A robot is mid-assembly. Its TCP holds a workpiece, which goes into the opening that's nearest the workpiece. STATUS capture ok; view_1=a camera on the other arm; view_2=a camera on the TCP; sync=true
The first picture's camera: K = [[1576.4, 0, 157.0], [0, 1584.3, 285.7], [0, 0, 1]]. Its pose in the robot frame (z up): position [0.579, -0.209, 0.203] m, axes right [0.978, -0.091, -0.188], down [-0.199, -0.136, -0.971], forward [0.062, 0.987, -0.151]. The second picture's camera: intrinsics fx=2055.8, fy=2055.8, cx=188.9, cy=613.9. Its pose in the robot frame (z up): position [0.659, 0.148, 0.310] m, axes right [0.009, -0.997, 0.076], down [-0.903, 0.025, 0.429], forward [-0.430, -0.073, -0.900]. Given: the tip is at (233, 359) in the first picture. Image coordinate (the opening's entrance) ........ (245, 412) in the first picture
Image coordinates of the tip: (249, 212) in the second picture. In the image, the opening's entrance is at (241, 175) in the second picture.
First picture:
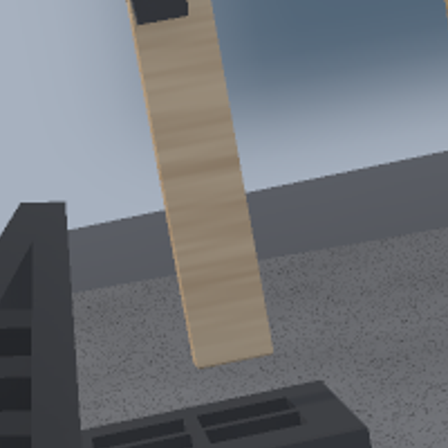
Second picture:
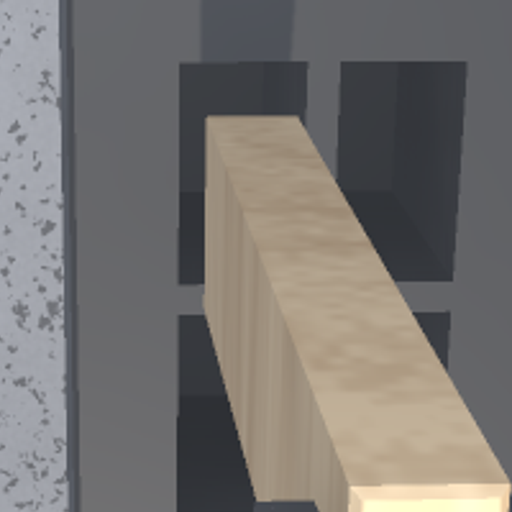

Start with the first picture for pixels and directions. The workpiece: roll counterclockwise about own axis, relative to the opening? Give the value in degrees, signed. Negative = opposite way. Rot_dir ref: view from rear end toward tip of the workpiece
0
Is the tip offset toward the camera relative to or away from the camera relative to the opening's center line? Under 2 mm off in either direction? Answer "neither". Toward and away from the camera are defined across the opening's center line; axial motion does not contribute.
neither
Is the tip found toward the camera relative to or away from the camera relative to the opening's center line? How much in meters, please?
0.0005 m away
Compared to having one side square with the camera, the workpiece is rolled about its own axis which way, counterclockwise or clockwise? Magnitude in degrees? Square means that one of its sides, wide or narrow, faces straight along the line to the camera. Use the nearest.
6 deg counterclockwise
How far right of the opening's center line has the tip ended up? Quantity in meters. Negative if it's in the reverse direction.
-0.0004
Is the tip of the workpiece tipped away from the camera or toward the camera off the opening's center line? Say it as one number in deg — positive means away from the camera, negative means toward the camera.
0
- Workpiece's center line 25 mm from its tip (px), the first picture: (213, 247)
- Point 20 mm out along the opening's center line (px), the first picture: (228, 323)
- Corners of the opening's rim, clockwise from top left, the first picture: (196, 416), (286, 396), (296, 408), (202, 427)
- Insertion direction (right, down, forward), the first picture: [0.19, 0.97, 0.15]
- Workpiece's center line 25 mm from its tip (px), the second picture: (281, 293)
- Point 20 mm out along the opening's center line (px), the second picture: (265, 231)
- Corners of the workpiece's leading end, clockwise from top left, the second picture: (212, 122), (290, 121), (284, 299), (209, 300)
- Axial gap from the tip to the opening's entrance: 0.0120 m
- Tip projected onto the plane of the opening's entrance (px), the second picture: (236, 179)
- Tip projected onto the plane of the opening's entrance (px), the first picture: (243, 412)
